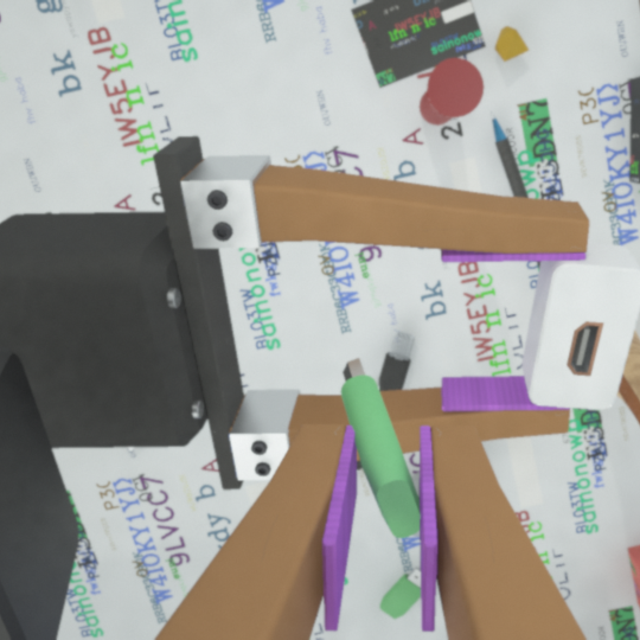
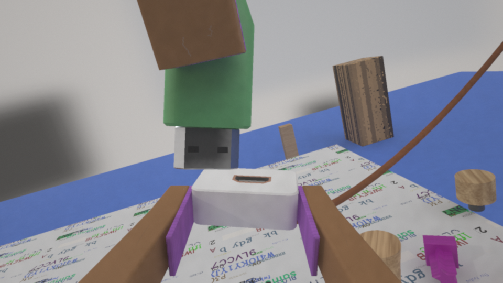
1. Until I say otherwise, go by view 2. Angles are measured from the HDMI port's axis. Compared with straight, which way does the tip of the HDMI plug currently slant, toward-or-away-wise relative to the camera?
Toward the camera

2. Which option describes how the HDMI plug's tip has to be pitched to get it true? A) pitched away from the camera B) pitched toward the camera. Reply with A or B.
A

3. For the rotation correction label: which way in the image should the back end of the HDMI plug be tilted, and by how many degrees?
Left, 3°

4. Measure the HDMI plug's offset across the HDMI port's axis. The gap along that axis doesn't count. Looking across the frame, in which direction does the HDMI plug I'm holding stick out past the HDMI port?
To the left.

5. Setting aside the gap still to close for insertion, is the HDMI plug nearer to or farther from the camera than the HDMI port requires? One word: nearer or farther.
nearer

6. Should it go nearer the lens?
No
